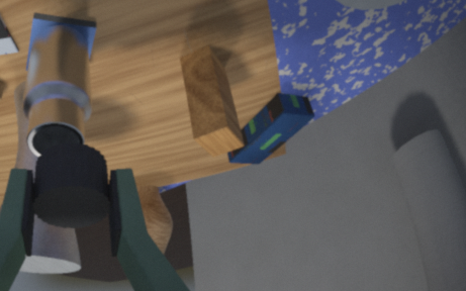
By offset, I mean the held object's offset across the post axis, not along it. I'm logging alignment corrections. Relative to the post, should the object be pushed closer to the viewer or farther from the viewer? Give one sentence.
It should be pushed closer to the viewer.
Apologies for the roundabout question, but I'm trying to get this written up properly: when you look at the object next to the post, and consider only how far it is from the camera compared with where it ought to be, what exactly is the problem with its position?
It's too far from the camera
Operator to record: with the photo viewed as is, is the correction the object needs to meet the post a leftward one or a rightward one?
Leftward
